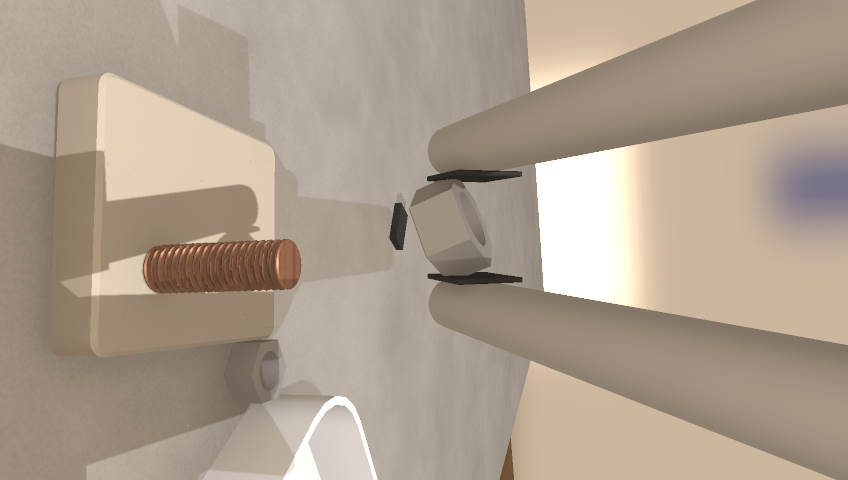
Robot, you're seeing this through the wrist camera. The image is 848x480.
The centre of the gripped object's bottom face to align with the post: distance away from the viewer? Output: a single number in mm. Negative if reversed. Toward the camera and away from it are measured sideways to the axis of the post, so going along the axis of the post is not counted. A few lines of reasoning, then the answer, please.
Leading end at (431, 236), post at (290, 264)
Gap along the axis ≈ 26.9 mm
Pushed straight on, it lands at (299, 242)
Its miss has a component of 10.2 px away from the viewer
Scale that way ≈ 2.44 px/mm
Offset = 10.2 / 2.44 = 4.2 mm
=> -4.2
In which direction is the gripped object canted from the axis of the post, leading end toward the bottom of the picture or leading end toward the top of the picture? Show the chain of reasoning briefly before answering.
Leading end at (431, 236)
10 mm back along its center line: (480, 215)
If it were straight, that would be at (484, 233)
The difference has a component of 18.4 px toward the top of the picture
At about 5.53 px/mm, that's 18.4 / 5.53 = 3.3 mm
Its tail end leans asin(3.3 / 10) = 19° that way, so its leading end points toward the bottom of the picture
=> Down
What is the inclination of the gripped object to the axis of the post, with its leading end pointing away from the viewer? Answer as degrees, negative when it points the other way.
+2
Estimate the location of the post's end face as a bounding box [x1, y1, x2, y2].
[277, 239, 301, 289]
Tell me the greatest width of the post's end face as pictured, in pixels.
50 px
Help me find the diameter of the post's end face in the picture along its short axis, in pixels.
24 px
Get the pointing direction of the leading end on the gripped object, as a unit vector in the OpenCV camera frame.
[-0.88, 0.37, 0.28]
